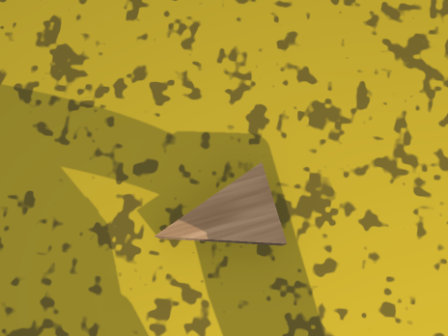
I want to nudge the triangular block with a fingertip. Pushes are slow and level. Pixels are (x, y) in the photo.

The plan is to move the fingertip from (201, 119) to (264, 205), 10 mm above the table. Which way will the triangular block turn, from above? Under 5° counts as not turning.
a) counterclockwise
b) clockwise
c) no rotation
b
